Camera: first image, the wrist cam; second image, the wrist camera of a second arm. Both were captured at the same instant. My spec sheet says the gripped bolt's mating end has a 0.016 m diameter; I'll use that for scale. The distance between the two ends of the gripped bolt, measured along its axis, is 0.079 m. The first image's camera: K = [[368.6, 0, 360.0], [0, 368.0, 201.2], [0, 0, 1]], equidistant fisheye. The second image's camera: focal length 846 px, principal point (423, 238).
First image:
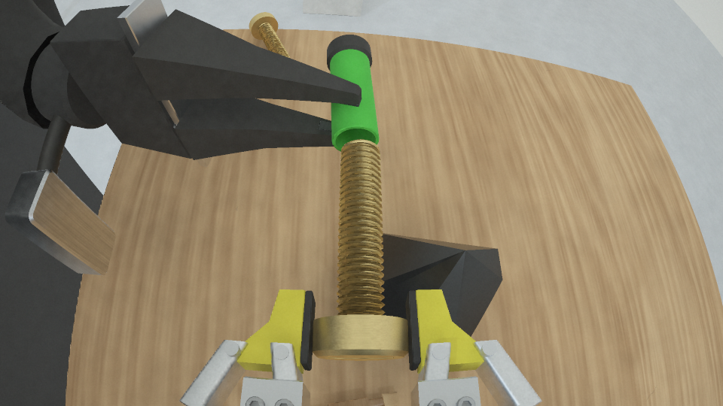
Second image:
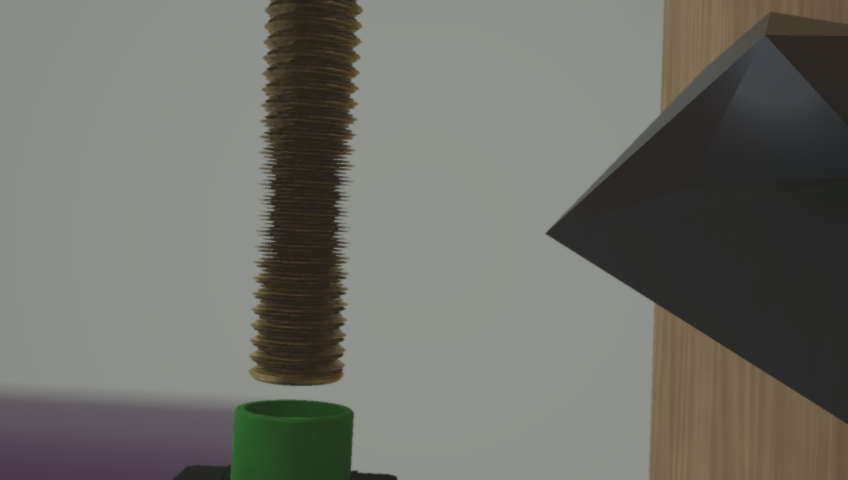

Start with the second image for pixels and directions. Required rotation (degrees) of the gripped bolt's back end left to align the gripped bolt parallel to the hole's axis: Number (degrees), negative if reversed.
-0.4
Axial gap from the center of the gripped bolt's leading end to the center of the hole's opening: 5.0 mm
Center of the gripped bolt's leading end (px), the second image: (296, 376)
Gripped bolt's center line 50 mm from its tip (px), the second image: (311, 73)
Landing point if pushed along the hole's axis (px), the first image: (359, 140)
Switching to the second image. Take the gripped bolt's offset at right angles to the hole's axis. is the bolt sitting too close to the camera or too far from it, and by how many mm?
too far from the camera, 1.6 mm
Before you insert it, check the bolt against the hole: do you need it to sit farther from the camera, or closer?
Closer
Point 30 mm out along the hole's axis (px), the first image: (360, 206)
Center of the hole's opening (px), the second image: (295, 408)
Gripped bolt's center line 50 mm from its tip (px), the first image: (360, 272)
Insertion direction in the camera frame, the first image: [-0.07, -0.88, 0.47]
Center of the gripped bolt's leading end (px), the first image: (360, 150)
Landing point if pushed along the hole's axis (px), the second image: (295, 406)
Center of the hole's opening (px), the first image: (355, 141)
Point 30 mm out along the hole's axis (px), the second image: (305, 225)
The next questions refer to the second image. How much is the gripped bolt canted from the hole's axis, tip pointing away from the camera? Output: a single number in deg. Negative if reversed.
3.9
